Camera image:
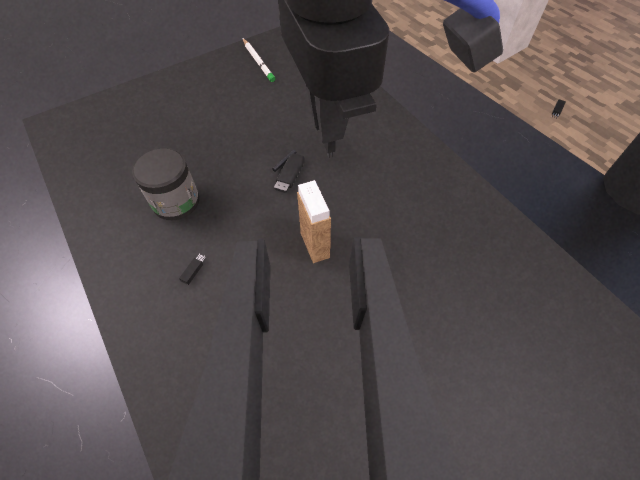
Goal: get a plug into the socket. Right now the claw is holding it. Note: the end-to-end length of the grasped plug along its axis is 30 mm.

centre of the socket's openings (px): [309, 190]
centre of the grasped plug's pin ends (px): [329, 155]
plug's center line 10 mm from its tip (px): [329, 145]
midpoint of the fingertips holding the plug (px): [328, 132]
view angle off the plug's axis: 46°
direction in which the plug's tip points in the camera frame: [0.02, 0.56, 0.83]
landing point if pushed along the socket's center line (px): [329, 173]

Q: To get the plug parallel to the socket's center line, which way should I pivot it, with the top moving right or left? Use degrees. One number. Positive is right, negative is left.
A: 0

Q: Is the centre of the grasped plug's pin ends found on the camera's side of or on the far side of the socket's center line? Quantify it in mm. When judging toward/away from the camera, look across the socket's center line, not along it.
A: far side, 17.7 mm

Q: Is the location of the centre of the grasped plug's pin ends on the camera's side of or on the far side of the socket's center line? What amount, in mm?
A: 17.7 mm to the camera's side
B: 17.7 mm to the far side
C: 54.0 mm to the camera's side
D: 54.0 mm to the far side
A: B

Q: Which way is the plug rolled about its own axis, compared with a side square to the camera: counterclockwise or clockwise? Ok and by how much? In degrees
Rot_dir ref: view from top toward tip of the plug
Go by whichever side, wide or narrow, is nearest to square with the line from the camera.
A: Unclear from this view: probably between 16° clockwise and 26° counterclockwise. A closer look or another angle would help.

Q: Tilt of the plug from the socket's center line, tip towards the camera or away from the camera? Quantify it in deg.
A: towards, 2°

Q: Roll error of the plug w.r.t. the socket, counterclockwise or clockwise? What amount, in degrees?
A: Unclear from this view: probably between 28° clockwise and 14° counterclockwise. A closer look or another angle would help.
